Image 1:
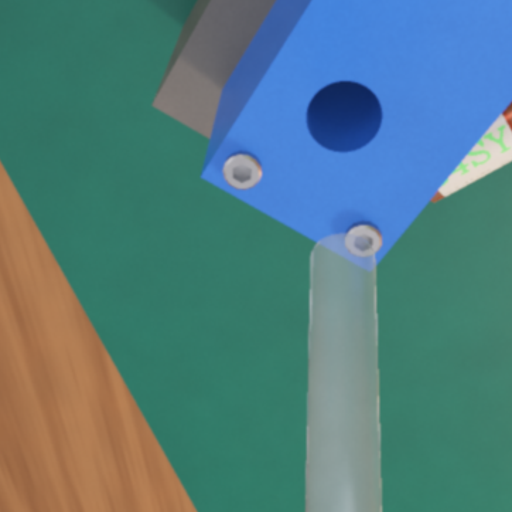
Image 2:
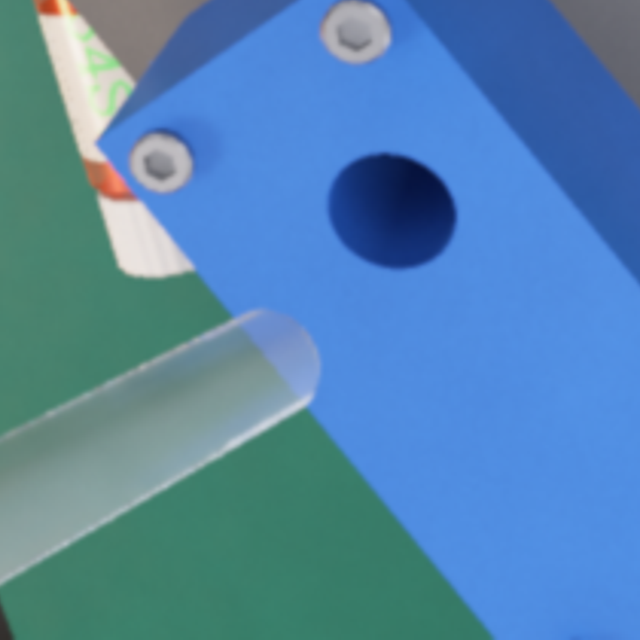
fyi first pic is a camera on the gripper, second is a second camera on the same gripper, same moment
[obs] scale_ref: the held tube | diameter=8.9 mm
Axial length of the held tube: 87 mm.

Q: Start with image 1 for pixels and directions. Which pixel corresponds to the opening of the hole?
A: (344, 117)

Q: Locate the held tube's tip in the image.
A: (342, 251)

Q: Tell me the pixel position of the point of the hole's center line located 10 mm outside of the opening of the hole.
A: (344, 142)

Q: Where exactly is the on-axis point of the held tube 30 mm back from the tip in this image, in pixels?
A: (343, 450)

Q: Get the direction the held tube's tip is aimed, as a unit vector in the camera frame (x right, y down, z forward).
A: [0.06, -0.85, 0.53]

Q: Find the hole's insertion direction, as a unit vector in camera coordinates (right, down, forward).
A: [0.08, -0.59, 0.81]

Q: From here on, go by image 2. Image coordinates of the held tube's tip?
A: (278, 357)

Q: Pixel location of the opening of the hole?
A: (391, 211)

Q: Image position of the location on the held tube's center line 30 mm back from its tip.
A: (59, 476)

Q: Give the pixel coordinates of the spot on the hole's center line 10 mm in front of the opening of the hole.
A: (375, 255)

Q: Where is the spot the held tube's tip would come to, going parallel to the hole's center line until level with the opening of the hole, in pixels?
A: (348, 189)

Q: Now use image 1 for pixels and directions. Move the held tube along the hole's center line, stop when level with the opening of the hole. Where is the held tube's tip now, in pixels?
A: (340, 143)

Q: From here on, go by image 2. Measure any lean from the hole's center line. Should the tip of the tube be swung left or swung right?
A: It should be swung left.

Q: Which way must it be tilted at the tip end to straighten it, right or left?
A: left

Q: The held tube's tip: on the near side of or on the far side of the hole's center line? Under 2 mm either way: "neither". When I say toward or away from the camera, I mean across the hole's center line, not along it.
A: neither

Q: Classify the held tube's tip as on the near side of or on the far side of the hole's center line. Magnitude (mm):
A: near side, 0.6 mm

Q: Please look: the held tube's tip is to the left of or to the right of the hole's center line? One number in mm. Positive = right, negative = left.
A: -4.6

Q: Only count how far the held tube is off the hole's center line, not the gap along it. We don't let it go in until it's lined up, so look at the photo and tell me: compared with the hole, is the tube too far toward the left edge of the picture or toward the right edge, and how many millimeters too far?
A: Toward the left edge, 4.6 mm
